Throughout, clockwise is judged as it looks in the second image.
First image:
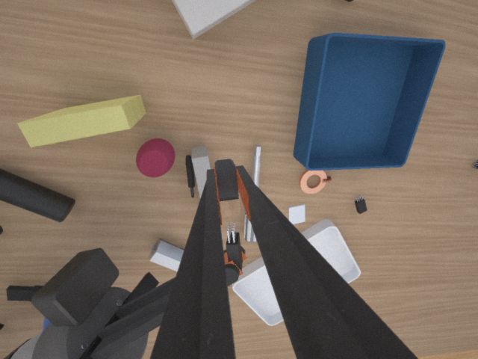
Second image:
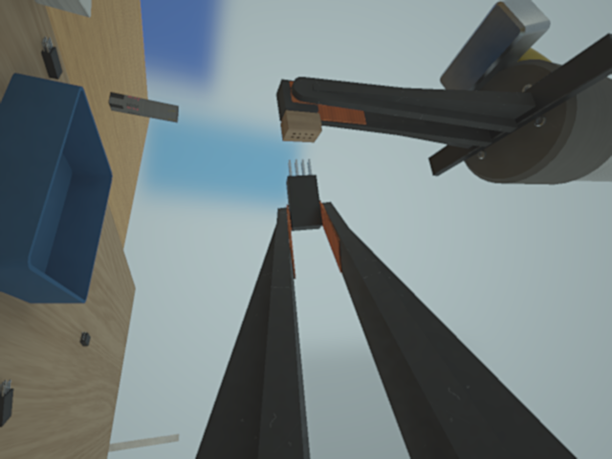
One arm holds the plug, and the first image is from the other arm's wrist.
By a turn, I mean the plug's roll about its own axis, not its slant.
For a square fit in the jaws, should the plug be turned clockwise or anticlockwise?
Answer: anticlockwise
